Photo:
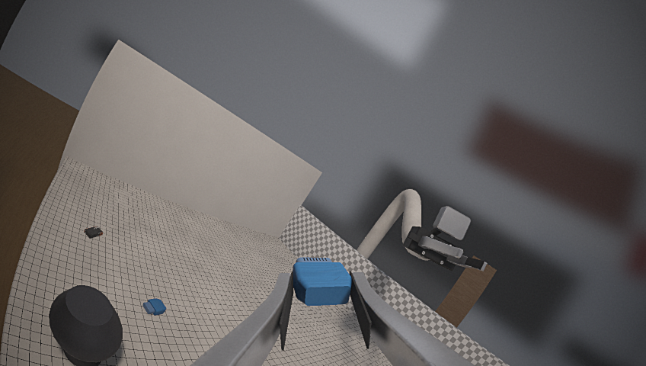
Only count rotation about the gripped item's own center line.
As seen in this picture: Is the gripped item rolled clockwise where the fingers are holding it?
Yes
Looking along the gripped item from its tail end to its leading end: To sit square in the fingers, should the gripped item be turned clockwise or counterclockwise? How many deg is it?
Counterclockwise, 6 deg
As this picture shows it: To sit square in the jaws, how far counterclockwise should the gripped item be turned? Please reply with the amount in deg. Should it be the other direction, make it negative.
6
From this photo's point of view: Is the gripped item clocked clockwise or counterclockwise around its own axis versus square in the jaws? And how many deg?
Clockwise, 6 deg
